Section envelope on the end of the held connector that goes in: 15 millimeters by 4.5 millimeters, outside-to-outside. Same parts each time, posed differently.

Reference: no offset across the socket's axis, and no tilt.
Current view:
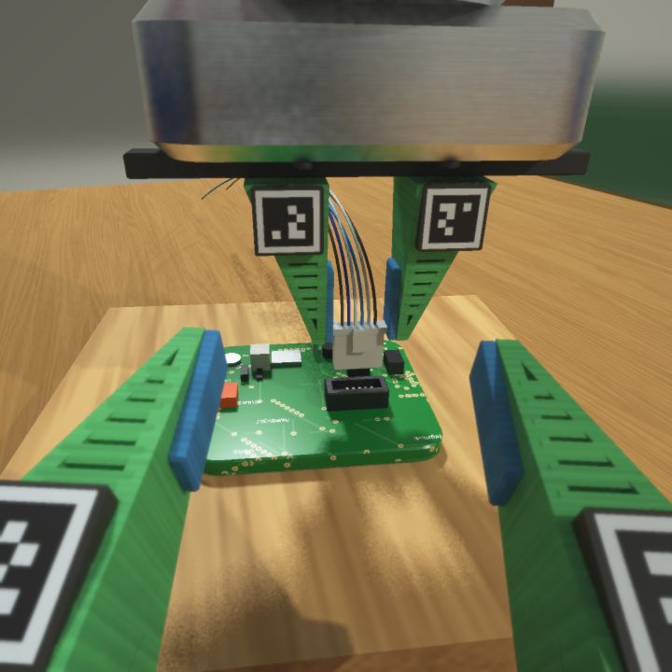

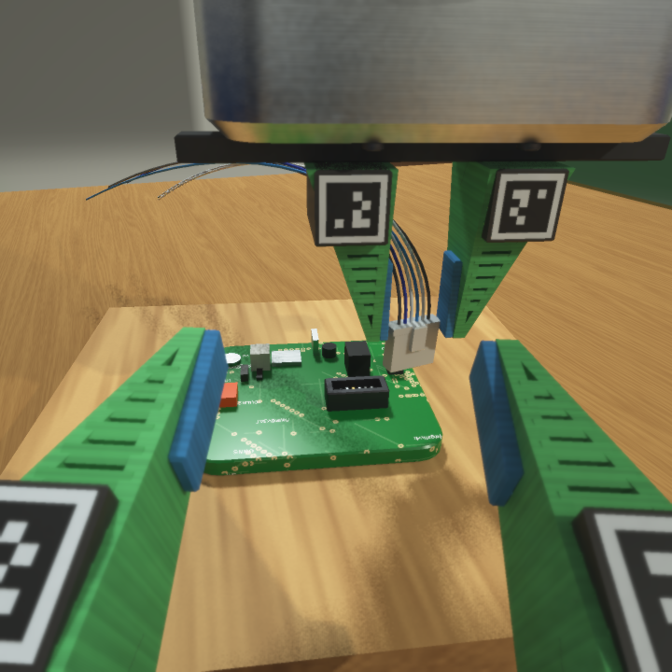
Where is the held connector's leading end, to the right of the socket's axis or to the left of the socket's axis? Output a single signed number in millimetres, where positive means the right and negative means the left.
15.4

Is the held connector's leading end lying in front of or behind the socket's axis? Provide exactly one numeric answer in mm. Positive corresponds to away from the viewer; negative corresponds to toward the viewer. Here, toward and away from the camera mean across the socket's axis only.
-6.0

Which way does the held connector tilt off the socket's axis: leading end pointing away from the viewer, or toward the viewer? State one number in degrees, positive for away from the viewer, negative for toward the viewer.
0

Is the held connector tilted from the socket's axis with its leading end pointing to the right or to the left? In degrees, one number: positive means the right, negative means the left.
-2

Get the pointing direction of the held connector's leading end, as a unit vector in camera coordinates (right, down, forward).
[-0.05, 0.88, 0.47]

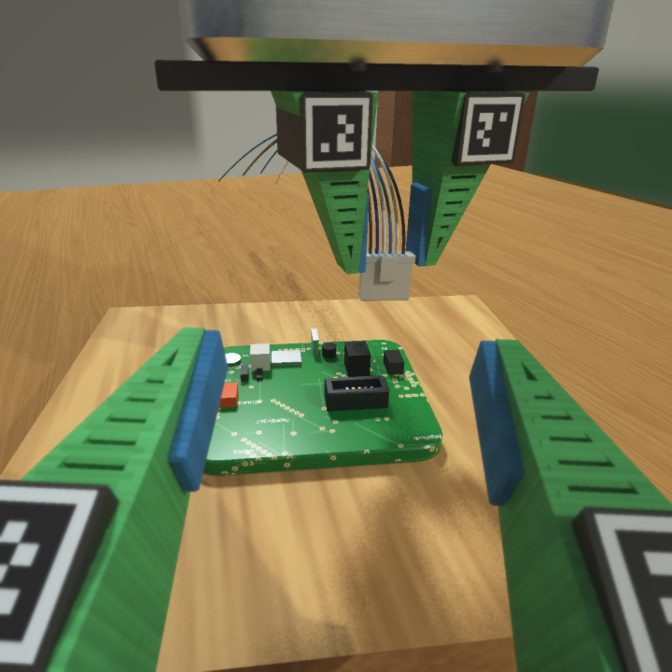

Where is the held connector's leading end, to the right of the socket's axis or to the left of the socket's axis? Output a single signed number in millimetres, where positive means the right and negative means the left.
7.1

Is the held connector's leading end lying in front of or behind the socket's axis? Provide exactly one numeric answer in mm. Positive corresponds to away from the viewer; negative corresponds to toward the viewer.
8.7

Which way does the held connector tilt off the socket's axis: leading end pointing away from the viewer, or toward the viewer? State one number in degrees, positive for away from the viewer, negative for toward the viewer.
-3

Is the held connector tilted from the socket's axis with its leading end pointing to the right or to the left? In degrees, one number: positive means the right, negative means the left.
-1

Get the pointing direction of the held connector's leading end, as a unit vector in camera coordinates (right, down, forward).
[-0.03, 0.91, 0.42]

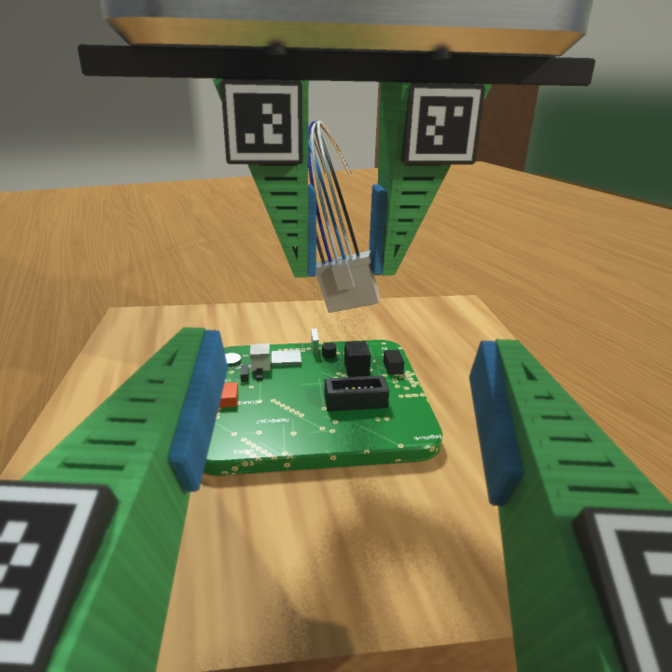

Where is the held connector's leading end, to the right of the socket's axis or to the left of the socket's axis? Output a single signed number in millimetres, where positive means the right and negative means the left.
-1.5

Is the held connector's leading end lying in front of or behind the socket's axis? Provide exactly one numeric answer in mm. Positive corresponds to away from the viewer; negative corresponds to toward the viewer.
-3.2

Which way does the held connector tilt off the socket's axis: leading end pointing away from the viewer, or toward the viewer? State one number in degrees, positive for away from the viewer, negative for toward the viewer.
-1

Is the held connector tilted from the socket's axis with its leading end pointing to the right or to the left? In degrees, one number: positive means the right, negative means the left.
17

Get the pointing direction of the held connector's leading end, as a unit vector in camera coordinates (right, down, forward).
[0.28, 0.86, 0.43]

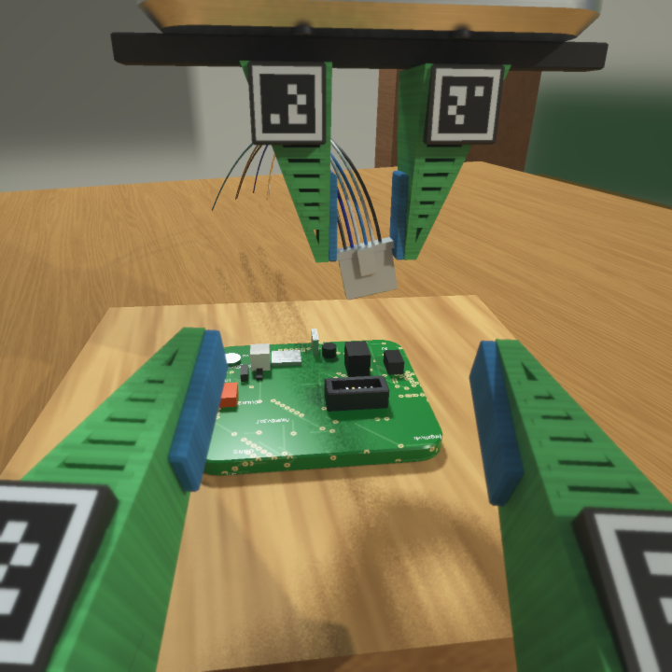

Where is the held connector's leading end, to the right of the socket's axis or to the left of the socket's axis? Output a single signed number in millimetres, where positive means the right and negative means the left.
3.3

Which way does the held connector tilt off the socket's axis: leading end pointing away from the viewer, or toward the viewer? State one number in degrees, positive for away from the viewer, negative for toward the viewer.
-2

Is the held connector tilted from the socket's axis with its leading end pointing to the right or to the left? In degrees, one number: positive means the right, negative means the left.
12

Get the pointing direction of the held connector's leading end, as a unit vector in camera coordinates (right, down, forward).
[0.19, 0.89, 0.41]

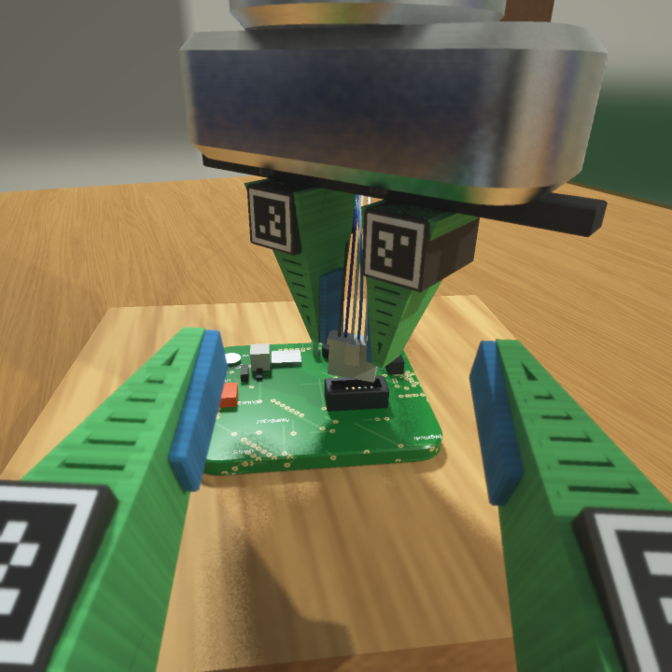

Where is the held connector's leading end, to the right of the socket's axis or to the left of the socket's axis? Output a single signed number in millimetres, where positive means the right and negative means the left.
-1.6

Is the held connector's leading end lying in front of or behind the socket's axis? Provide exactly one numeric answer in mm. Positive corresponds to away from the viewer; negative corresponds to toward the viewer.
1.2

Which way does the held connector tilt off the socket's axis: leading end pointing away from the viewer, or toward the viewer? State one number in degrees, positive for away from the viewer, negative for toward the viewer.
8

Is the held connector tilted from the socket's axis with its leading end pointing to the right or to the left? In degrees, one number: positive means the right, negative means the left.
-3

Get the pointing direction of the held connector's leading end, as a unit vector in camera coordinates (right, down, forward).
[-0.05, 0.81, 0.59]

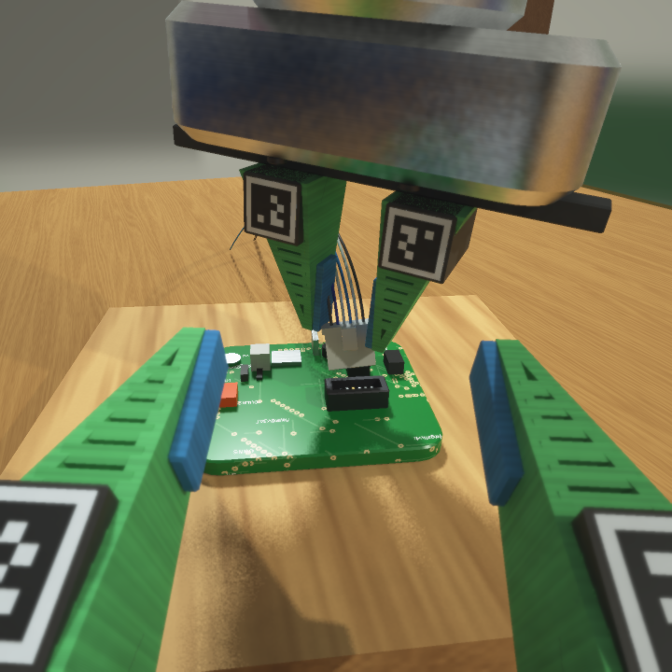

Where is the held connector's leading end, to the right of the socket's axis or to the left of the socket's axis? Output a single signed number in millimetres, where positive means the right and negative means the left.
-1.7

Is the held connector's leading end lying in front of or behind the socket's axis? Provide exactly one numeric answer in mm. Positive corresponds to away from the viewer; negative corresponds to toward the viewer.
2.3

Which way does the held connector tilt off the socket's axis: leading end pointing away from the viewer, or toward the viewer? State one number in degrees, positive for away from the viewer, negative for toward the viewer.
-7

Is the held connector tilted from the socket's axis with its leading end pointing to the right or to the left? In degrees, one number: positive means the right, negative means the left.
7

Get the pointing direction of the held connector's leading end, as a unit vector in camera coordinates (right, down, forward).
[0.10, 0.93, 0.36]

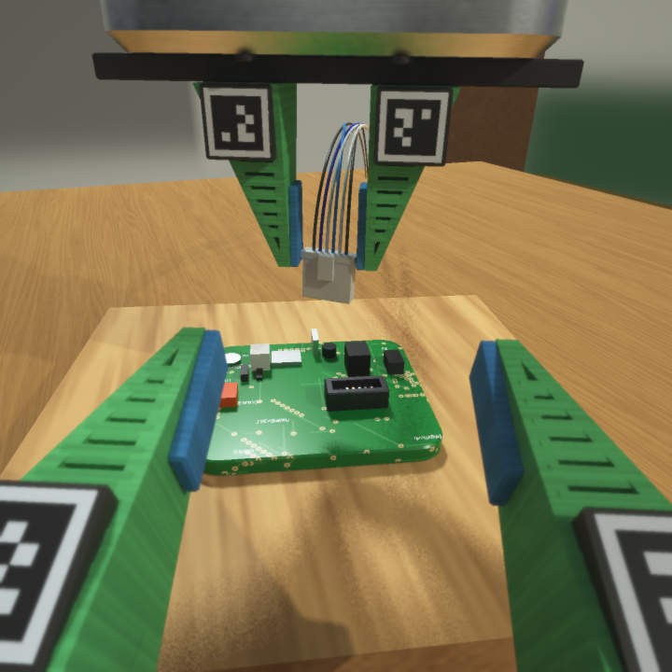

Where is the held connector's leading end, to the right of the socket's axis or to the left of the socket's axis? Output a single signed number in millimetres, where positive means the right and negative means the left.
-9.5

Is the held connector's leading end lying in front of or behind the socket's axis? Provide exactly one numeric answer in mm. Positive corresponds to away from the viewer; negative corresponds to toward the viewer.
4.2

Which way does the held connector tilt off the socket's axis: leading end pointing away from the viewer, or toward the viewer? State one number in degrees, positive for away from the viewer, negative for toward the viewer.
-3

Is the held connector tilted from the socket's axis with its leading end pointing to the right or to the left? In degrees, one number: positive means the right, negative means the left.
-2

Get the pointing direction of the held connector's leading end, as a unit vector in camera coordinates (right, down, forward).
[-0.04, 0.91, 0.42]
